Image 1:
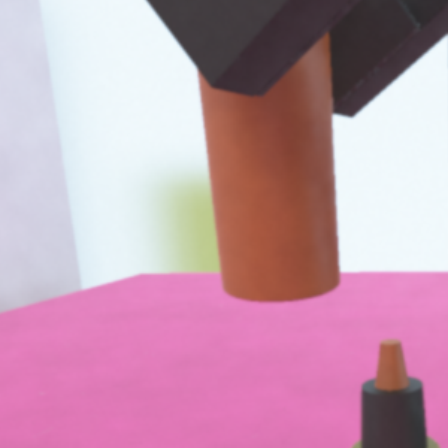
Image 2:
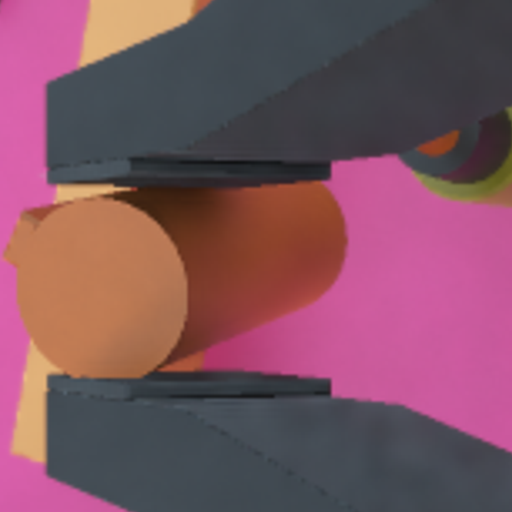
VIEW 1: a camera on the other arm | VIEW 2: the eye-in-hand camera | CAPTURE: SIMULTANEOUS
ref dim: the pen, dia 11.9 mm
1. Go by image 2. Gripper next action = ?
Swing the gripped pen cap's rear end 7 degrees toward the top of the picture and 5 degrees away from the viewer, pivoting on its leading end. Shift the gripped pen cap 14.5 mm toward the top of the picture and 10.2 mm toward the viewer. Then push it straight on.
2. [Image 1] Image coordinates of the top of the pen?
[390, 341]
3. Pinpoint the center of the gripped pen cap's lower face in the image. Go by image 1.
[282, 284]
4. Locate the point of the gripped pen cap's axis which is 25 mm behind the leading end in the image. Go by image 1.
[268, 110]
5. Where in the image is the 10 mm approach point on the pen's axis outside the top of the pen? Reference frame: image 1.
[388, 283]
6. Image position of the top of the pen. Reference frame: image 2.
[412, 126]
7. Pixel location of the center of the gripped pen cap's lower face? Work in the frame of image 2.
[273, 237]
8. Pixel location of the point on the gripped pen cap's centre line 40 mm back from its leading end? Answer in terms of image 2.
[132, 281]
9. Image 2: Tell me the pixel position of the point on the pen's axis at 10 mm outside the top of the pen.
[382, 119]
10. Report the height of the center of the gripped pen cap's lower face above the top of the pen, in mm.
11.5 mm
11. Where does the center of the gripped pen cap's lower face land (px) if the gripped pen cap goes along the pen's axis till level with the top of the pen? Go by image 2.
[312, 239]
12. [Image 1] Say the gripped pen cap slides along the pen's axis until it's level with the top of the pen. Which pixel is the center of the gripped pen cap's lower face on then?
[288, 358]
